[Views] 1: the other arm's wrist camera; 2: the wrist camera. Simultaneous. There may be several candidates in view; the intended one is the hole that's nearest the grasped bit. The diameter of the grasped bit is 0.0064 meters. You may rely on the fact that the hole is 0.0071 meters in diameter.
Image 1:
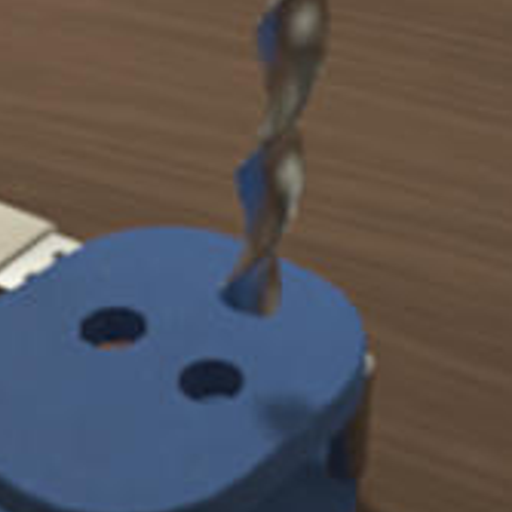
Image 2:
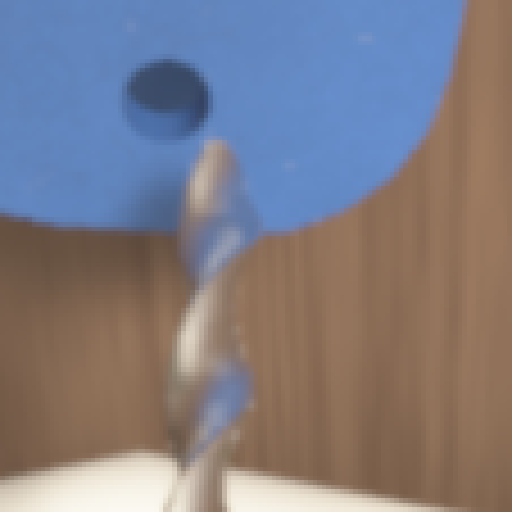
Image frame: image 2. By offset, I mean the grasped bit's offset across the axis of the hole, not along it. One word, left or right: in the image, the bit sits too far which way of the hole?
right

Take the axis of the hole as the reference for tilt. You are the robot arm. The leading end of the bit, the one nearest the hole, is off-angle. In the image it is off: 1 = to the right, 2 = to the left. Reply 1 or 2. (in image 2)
1

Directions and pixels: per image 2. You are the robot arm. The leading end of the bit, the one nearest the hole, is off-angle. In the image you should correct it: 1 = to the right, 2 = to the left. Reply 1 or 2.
2

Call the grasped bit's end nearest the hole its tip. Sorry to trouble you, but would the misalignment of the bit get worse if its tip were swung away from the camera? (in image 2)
No

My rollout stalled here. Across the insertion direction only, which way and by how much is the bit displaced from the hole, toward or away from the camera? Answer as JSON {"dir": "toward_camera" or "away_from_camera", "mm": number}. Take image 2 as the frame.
{"dir": "away_from_camera", "mm": 2}

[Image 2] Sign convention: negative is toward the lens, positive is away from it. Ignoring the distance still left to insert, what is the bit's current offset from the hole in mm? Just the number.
2
